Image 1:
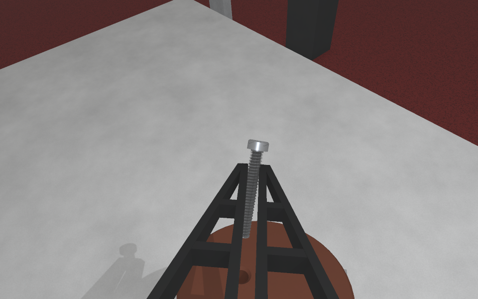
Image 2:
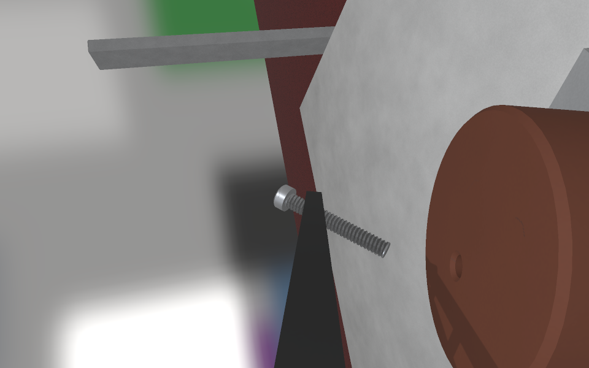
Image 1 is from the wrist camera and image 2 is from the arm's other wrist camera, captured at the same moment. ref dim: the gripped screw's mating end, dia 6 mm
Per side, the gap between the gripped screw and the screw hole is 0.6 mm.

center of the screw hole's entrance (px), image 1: (241,274)
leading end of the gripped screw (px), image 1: (242,236)
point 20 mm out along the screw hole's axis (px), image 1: (242,245)
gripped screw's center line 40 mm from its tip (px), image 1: (257,147)
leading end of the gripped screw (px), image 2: (386,250)
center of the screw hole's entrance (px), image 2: (455,265)
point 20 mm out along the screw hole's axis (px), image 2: (392,260)
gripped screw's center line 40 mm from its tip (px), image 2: (286,198)
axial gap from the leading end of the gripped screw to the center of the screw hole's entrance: 2.12 cm
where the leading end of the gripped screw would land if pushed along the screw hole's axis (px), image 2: (451,256)
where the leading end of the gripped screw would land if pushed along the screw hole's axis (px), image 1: (241,267)

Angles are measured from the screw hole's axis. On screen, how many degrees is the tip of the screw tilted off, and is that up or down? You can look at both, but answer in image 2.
23°, down

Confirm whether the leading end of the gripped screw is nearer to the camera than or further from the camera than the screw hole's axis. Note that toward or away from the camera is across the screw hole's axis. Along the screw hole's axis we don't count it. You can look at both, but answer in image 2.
further

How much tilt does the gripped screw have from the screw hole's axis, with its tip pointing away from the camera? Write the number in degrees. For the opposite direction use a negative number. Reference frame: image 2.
-18

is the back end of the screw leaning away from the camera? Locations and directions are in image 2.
yes

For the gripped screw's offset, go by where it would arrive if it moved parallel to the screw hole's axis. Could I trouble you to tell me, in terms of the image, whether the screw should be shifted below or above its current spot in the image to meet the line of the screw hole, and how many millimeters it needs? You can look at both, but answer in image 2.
Below, 2.8 mm

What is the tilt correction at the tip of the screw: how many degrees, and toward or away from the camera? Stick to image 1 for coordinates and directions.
28° away from the camera

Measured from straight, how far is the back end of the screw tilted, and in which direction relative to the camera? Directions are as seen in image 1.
28°, away from the camera
